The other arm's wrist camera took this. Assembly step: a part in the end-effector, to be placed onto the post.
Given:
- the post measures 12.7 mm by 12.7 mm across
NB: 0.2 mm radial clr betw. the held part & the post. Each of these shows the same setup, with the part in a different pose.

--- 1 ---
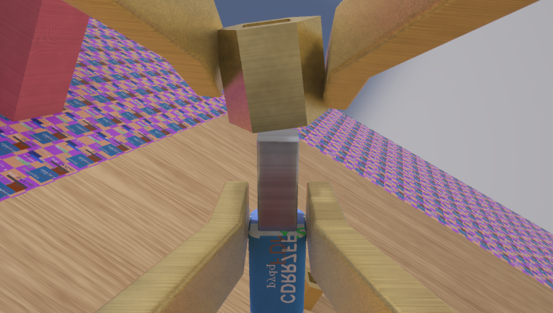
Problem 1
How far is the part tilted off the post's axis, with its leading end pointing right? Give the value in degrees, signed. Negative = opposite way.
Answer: 8
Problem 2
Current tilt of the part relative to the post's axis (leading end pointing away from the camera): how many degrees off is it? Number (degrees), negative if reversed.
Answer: 0
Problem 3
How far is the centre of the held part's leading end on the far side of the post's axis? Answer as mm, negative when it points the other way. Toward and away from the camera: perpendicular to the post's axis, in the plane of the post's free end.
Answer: -3.1
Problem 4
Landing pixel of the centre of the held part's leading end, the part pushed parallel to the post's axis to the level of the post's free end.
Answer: [278, 138]

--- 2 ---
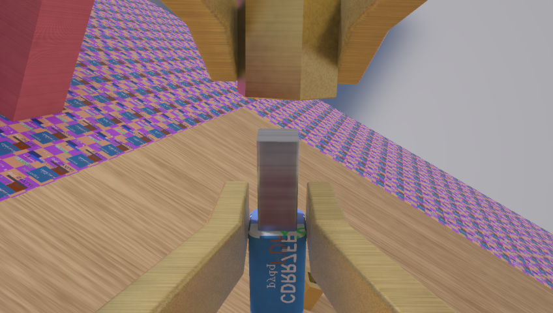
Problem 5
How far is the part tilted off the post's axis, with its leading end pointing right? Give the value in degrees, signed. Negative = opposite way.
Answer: -1
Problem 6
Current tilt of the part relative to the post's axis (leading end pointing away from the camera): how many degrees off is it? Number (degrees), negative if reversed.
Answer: -8
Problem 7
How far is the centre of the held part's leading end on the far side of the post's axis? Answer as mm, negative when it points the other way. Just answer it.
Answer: -3.9
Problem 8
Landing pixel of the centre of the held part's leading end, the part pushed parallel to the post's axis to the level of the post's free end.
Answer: [284, 138]

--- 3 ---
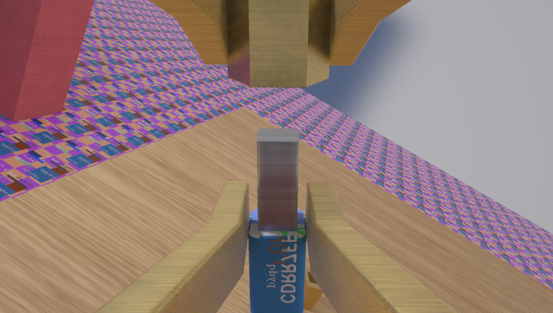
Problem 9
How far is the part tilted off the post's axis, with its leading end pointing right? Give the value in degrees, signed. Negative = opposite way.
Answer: 0
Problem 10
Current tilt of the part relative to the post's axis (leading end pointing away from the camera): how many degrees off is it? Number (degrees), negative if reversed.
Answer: 0
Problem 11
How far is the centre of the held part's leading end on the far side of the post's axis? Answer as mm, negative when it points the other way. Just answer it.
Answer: 0.0
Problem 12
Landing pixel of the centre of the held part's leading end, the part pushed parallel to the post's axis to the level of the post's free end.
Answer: [278, 134]

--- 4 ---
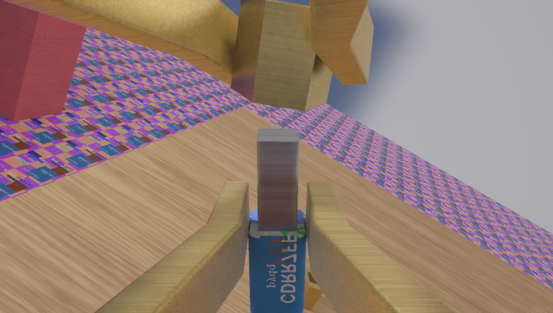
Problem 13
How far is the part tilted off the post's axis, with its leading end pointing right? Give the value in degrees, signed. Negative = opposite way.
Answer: -9
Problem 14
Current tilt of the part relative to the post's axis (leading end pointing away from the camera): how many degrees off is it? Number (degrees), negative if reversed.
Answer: 0
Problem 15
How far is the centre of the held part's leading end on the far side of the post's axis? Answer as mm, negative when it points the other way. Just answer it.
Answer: 2.7
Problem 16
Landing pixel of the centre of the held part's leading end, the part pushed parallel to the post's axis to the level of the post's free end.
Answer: [278, 132]

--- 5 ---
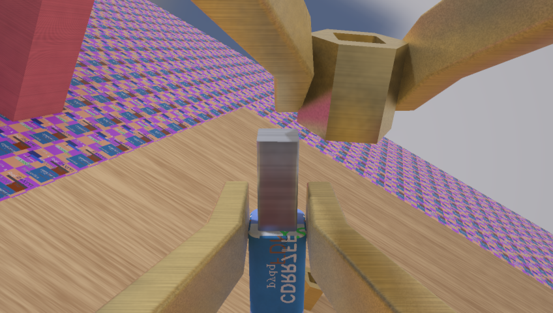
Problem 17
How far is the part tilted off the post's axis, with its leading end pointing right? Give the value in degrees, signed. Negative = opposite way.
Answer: -4
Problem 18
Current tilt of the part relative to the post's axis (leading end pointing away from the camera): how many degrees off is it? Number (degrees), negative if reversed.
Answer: 4
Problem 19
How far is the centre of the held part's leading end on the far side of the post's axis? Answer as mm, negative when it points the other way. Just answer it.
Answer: 3.0
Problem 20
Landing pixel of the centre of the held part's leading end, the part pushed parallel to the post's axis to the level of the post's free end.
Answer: [343, 133]

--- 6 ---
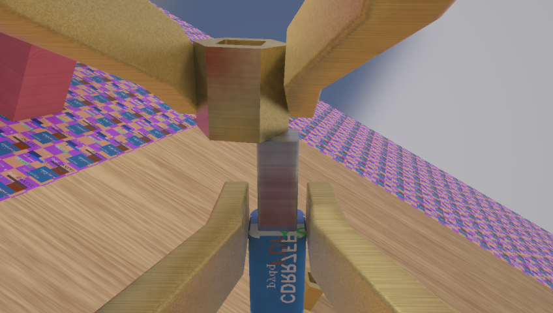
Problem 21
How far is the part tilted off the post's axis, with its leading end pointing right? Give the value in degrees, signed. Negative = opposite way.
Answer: -1
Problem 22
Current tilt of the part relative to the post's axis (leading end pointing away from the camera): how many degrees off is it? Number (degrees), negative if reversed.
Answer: 0
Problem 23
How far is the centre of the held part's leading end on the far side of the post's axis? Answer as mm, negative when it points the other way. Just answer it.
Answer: 4.8
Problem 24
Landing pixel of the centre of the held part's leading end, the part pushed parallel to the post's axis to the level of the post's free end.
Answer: [242, 130]

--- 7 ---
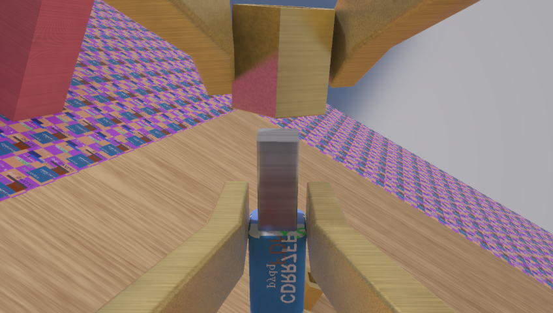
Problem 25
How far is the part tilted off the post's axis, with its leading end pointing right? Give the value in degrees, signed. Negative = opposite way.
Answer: -2
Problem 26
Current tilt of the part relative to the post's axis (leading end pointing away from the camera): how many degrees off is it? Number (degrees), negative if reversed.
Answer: 0
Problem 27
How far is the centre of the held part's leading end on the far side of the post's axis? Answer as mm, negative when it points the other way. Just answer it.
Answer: -4.5
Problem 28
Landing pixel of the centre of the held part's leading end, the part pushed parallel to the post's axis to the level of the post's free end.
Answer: [280, 139]

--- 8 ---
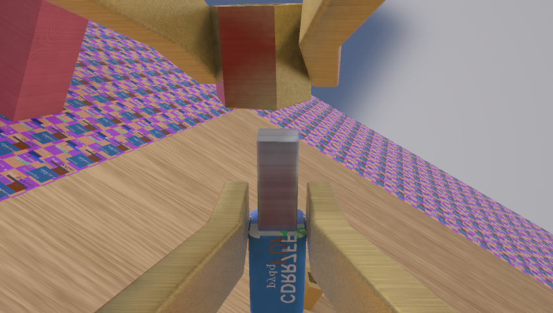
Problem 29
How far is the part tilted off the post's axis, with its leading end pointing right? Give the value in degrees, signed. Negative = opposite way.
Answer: 2
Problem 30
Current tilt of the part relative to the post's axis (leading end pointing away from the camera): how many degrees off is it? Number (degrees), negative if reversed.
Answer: 0
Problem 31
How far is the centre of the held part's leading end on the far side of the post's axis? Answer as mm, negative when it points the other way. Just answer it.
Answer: 1.9
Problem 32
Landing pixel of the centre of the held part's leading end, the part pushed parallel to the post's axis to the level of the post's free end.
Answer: [263, 132]
